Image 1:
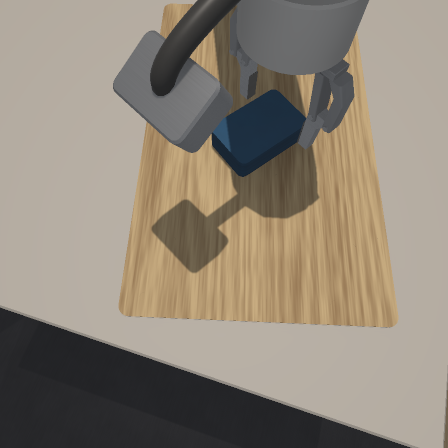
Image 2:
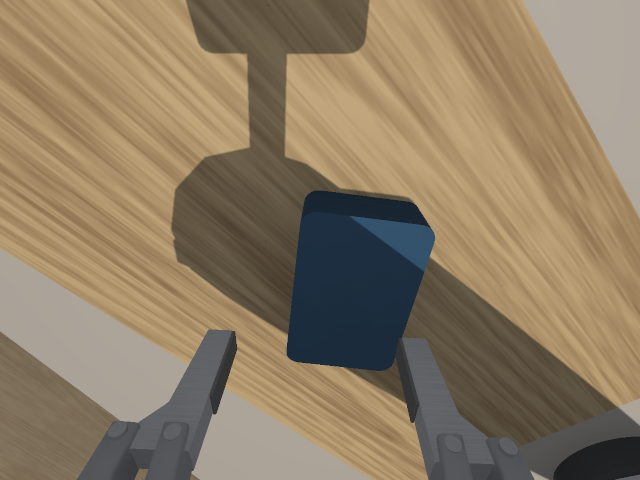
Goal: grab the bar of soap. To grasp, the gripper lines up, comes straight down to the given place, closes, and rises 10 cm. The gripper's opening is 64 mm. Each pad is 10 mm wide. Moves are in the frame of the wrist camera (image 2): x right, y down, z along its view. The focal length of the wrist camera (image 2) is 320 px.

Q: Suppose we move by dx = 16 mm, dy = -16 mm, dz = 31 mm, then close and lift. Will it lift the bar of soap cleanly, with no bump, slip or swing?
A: Yes

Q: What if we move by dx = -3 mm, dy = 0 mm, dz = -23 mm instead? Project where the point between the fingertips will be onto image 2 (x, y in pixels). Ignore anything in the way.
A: (306, 366)

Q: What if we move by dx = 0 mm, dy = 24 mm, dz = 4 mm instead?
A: (316, 398)

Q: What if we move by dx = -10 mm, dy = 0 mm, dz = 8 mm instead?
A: (294, 337)

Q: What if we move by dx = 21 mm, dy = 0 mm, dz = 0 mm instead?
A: (368, 343)

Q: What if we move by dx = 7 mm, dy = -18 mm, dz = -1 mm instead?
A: (335, 297)
